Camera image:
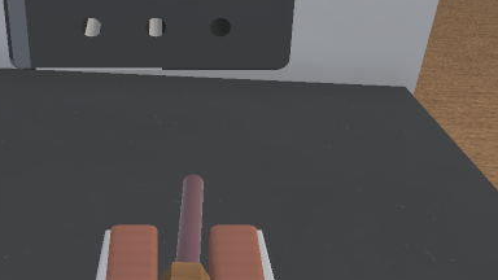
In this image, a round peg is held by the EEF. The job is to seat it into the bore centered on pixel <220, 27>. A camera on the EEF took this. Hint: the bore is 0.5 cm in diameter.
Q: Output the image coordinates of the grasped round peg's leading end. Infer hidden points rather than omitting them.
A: (193, 182)

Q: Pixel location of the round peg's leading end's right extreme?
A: (201, 181)

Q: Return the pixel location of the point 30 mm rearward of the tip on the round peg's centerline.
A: (187, 266)

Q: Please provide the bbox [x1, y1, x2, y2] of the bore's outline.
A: [210, 18, 230, 36]

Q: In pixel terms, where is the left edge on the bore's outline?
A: (210, 28)

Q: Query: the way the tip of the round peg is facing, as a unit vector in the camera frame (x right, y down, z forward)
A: [0.07, -0.33, 0.94]

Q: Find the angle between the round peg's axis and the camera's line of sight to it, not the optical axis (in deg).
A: 32°

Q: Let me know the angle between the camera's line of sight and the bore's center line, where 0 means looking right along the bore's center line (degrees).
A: 27°

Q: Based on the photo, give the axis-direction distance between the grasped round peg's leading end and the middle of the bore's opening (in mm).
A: 21 mm

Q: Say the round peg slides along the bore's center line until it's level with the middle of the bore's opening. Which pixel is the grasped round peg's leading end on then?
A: (190, 129)

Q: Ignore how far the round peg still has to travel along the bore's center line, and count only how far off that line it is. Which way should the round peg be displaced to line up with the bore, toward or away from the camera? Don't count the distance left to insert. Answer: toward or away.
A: toward

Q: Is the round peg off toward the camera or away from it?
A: away

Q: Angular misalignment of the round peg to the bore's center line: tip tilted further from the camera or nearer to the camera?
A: further

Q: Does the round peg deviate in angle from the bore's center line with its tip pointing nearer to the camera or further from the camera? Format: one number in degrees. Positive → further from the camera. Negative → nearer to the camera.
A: +7

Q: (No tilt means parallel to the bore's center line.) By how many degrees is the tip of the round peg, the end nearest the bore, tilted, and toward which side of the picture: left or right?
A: 4° to the right

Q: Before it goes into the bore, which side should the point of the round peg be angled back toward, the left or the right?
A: It should be angled back toward the left.
